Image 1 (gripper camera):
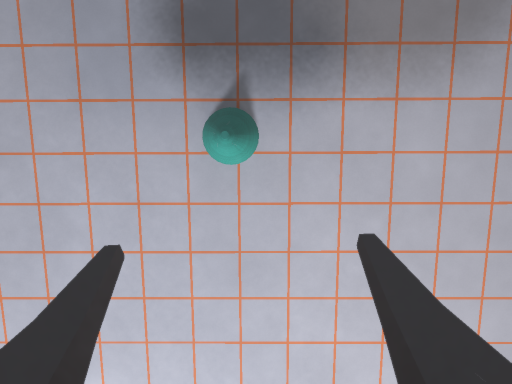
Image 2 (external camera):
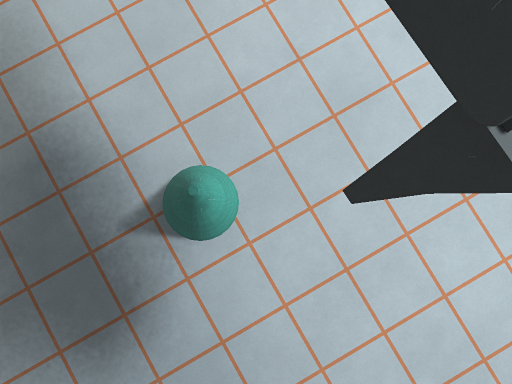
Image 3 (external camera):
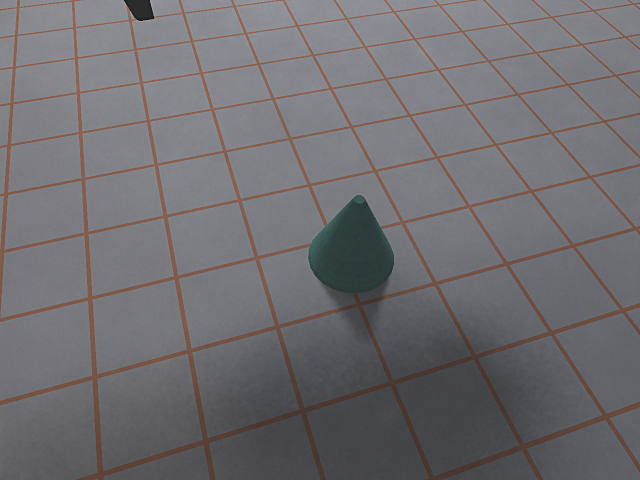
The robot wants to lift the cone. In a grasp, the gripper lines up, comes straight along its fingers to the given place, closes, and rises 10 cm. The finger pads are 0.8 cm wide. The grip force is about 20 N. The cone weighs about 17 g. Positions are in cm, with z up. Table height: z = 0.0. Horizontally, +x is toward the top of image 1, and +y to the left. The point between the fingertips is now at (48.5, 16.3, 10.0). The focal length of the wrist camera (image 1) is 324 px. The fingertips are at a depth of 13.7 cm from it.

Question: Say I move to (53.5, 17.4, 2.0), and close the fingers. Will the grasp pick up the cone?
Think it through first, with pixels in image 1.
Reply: Open fingertips: (151, 134) and (306, 127)
Their height above the table: 2.0 cm
Way in: clear.
The fingers overlap it by 1.9 cm from their tips.
Width at the pads: 2.3 cm
Once gripped, the pads press on it about 25° from head-on.
Weight: about 17 g
Center of mass: (229, 136)
The pads can hold that.
Answer: Yes.
